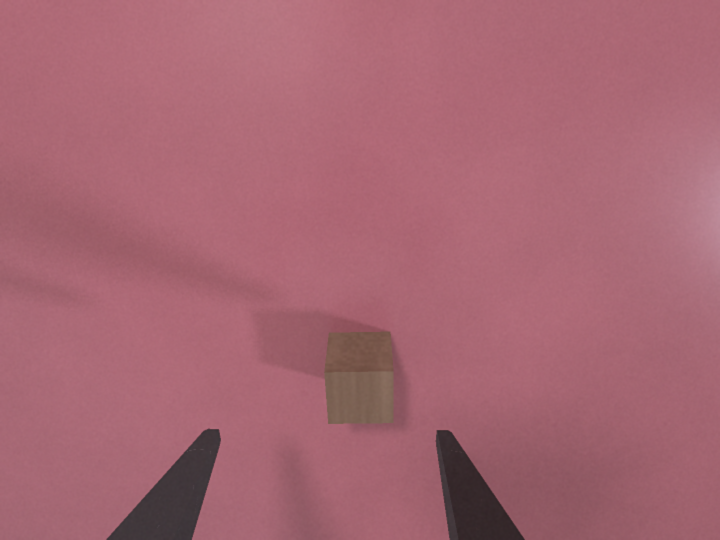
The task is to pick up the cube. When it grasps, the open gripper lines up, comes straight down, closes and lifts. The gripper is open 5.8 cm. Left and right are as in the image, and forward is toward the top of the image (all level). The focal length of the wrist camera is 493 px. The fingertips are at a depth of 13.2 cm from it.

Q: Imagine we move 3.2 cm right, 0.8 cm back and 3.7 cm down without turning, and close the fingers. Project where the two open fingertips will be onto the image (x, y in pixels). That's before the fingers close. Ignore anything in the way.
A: (344, 370) and (515, 371)

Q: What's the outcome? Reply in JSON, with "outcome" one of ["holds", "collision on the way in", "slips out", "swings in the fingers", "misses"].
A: {"outcome": "collision on the way in"}

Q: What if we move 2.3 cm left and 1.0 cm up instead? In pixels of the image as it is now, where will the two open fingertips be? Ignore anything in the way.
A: (119, 462) and (349, 463)

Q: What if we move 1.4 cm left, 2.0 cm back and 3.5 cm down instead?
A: (214, 399) and (380, 399)

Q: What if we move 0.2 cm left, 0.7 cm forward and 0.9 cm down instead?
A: (216, 391) and (426, 392)

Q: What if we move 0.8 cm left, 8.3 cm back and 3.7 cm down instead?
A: (250, 512) and (390, 513)

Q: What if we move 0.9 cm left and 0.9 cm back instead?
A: (193, 457) and (403, 458)

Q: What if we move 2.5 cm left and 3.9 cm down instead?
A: (177, 346) and (347, 346)
